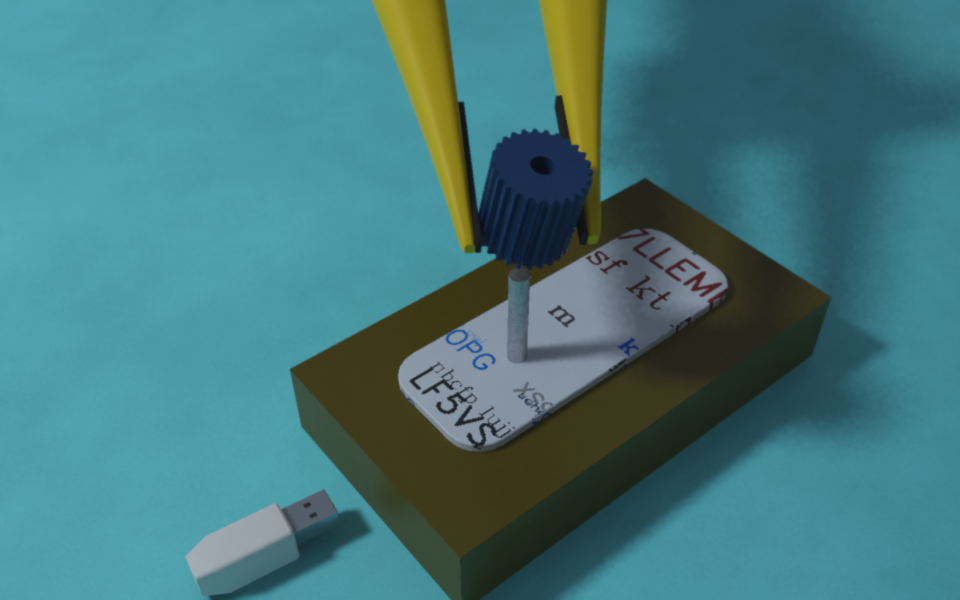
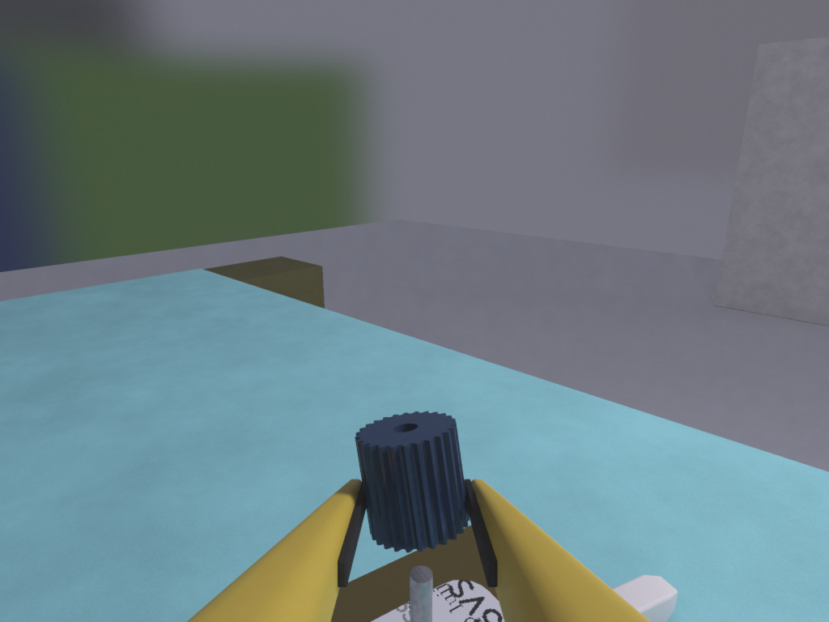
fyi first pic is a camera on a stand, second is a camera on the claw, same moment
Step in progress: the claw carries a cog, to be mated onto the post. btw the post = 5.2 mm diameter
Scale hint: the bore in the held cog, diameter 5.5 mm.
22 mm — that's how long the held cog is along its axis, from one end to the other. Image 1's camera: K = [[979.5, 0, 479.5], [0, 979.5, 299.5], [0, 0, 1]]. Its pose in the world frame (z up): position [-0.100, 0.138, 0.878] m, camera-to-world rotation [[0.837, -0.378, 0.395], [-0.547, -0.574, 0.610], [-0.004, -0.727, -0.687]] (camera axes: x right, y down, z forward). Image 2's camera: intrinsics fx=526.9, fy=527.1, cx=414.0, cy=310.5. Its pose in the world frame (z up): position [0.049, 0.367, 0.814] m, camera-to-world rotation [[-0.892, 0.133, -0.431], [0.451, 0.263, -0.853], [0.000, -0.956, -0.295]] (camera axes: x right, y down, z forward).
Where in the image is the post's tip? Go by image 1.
(519, 274)

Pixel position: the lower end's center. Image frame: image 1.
(522, 232)

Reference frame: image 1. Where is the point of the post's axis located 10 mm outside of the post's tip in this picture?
(520, 243)

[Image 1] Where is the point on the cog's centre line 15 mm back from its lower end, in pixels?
(535, 188)

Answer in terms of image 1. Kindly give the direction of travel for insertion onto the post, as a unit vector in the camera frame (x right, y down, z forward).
[0.00, 0.73, 0.69]

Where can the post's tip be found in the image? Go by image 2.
(421, 574)

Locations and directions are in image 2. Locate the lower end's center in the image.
(419, 523)

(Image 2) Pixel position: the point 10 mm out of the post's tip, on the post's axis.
(421, 538)

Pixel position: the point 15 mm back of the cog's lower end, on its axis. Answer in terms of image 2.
(410, 459)

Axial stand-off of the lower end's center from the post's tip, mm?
13.6 mm

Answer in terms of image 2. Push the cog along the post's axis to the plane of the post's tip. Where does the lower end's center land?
(419, 572)

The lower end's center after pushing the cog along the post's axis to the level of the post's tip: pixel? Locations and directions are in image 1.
(521, 275)

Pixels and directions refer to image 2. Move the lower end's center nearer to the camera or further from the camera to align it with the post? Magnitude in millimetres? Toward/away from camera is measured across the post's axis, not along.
0.4 mm nearer

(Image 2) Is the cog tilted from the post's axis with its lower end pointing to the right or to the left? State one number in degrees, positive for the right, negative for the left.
+8

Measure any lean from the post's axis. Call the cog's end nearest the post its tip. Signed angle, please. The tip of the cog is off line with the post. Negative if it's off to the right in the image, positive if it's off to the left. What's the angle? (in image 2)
-8°

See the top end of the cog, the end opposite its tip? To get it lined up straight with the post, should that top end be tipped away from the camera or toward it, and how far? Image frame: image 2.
Toward the camera, 11 degrees.

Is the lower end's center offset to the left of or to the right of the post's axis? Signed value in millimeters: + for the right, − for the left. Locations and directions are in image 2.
-0.4

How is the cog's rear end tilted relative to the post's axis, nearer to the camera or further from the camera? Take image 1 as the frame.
Nearer

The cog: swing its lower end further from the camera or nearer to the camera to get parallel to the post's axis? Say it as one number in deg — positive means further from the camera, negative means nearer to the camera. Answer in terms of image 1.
-10
